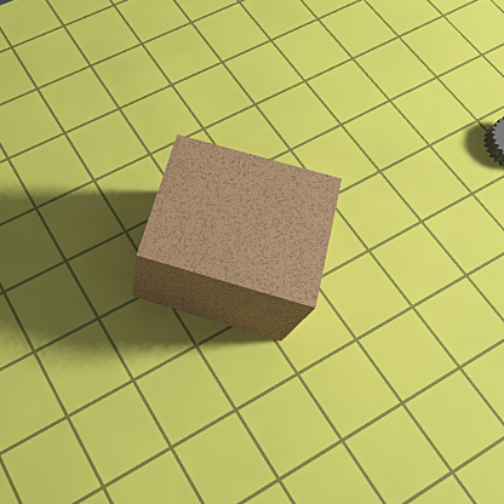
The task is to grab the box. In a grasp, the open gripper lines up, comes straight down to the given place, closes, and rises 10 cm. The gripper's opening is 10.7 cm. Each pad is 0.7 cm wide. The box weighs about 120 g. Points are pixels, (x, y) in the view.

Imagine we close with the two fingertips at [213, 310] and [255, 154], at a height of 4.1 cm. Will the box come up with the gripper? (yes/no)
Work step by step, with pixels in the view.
Way in: clear.
The fingers overlap it by 2.3 cm from their tips.
Width at the pads: 7.9 cm
Once gripped, the pads press on it head-on.
Weight: about 120 g
Center of mass: [230, 241], 0.2 cm horizontally from the middle of where it's gripped
The pads can hold that.
Answer: yes
